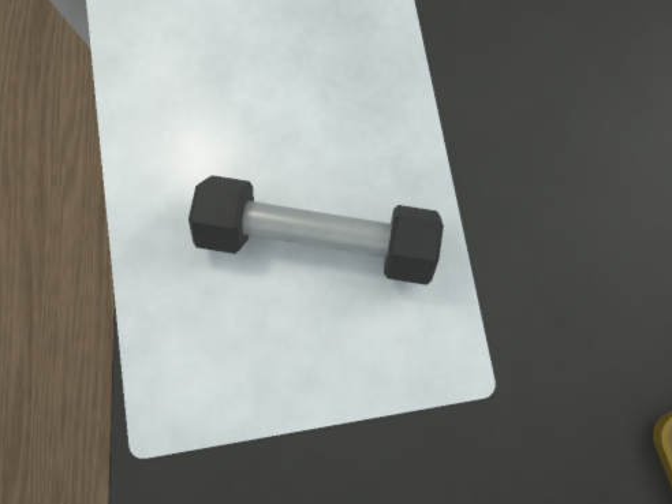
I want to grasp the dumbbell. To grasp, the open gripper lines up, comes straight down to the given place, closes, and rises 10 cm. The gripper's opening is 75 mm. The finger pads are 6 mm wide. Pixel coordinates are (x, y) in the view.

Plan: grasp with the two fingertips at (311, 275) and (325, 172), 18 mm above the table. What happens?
It's held firmly, and lifts cleanly.
